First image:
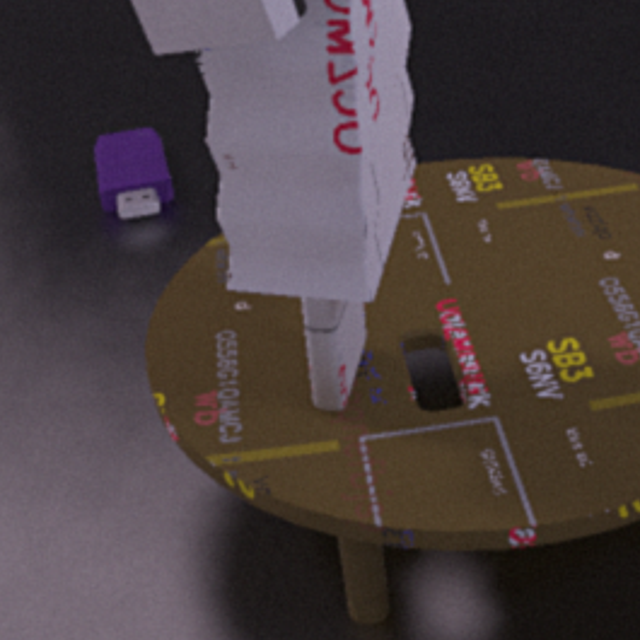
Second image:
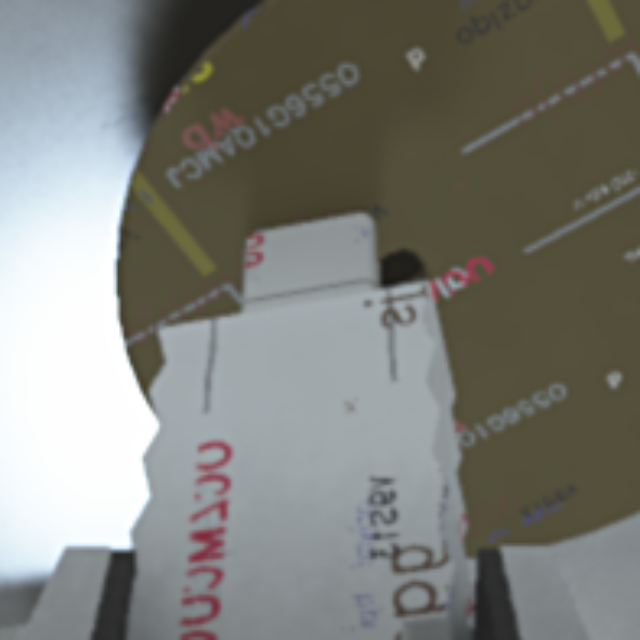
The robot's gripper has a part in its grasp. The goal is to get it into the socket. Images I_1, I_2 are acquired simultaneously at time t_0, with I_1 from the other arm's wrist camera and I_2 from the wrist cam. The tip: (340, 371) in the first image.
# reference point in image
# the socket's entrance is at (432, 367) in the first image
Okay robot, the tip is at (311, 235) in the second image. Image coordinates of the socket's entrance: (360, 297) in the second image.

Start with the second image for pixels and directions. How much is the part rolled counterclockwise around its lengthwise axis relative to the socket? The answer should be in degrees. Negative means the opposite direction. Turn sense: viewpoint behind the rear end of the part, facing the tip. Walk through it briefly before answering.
Across its tip, its midline runs from (252, 246) to (371, 224)
Matched to the socket, that would run from (259, 261) to (364, 209)
So it's rolled about 19° clockwise
Answer: -19

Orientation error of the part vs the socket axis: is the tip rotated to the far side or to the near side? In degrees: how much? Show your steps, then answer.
Tip at (311, 235)
50 mm back along its center line: (305, 560)
If it were straight, that would be at (355, 530)
The difference has a component of 23.9 px to the far side
At about 8.21 px/mm, that's 23.9 / 8.21 = 2.9 mm
Its rear end leans asin(2.9 / 50) = 3° that way, so its tip points to the near side
Answer: near side, 3°

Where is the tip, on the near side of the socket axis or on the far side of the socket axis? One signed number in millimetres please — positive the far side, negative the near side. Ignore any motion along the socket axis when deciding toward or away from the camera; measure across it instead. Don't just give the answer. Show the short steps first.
The second image: tip at (311, 235), socket at (360, 297)
The first image: tip at (340, 371), socket at (432, 367)
Let g be the gap along the axis, d the offset away from the second image's camera, and s the offset to the right in the second image
s ≈ -4.5 mm
In the second image it looks -8.1 mm out along the axis: 0.56 g + 0.83 d + 0.02 s = -8.1
In the first image it looks 0.3 mm out along the axis: 0.82 g - 0.16 d + 0.56 s = 0.3
Solving: g = 1.4 mm, d = -10.6 mm
Answer: -10.6

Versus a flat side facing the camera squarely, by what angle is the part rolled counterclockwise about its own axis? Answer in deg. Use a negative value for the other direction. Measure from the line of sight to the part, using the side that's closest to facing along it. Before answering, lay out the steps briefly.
Across its tip, its midline runs from (252, 246) to (371, 224)
Square to the camera, that would run from (250, 234) to (372, 236)
So it's rolled about 14° counterclockwise
Answer: +14
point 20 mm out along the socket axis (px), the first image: (422, 230)
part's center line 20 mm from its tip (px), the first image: (329, 242)
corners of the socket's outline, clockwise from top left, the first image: (399, 334), (444, 328), (468, 403), (419, 410)
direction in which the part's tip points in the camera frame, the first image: [0.02, 0.89, 0.45]
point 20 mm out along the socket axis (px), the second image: (379, 397)
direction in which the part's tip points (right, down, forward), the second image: [0.00, -0.66, 0.75]
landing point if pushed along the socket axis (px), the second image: (310, 229)
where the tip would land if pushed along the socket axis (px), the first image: (341, 380)

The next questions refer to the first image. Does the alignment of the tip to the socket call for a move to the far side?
yes

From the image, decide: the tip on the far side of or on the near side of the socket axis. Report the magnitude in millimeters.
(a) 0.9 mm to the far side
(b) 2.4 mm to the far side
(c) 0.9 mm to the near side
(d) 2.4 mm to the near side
c
